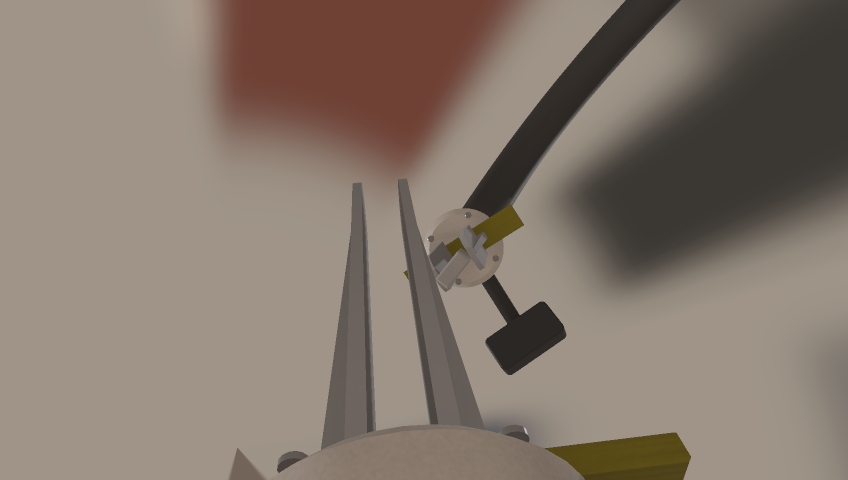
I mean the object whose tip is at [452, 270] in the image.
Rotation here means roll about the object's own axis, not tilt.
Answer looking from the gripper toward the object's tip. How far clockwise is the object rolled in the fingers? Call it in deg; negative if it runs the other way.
19
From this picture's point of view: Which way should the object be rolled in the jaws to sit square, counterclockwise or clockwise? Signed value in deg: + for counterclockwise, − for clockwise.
-19
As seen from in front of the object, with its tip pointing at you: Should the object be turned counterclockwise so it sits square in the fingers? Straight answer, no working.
no
